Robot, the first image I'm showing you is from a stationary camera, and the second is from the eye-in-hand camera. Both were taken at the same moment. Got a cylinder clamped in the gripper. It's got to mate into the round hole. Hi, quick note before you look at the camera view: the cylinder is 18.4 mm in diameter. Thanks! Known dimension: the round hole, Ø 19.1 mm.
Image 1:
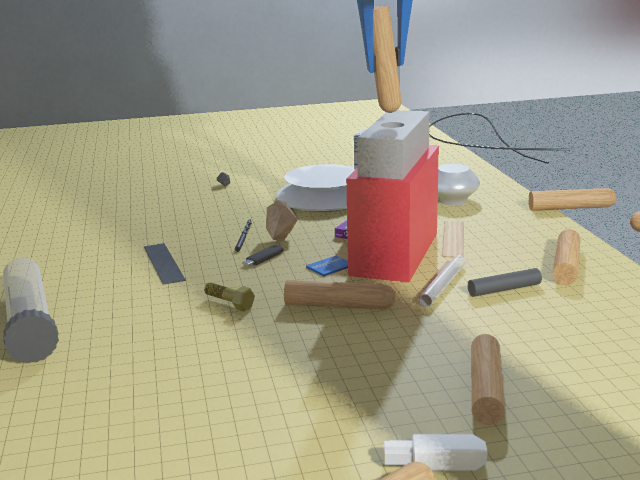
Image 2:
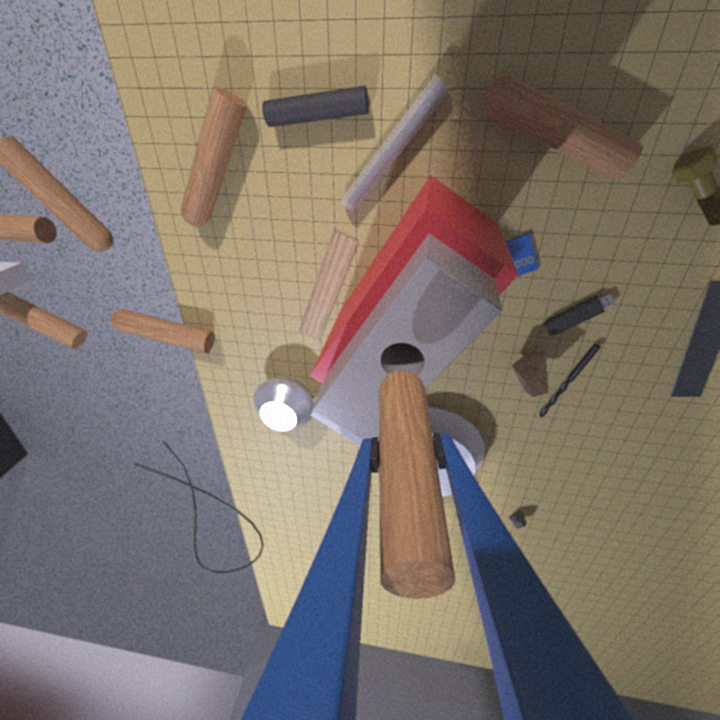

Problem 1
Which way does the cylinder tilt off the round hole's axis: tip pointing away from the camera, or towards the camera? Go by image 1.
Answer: away
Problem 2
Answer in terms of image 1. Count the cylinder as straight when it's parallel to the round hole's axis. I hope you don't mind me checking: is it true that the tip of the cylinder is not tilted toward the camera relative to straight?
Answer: Yes
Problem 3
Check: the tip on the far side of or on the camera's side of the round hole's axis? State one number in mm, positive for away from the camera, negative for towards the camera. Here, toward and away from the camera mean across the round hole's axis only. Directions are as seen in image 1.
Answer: +2.0
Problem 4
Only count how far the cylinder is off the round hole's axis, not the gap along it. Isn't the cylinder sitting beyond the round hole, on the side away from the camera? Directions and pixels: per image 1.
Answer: Yes
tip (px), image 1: (391, 112)
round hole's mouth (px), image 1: (392, 124)
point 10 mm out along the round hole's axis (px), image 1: (392, 112)
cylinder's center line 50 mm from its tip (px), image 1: (382, 49)
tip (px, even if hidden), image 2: (400, 379)
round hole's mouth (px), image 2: (402, 361)
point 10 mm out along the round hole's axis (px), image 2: (400, 375)
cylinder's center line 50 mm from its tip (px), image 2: (408, 477)
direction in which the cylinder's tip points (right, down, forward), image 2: [0.03, -0.57, 0.82]
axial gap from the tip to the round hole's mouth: 9.8 mm
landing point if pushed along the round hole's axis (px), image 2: (402, 365)
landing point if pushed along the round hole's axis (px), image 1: (391, 124)
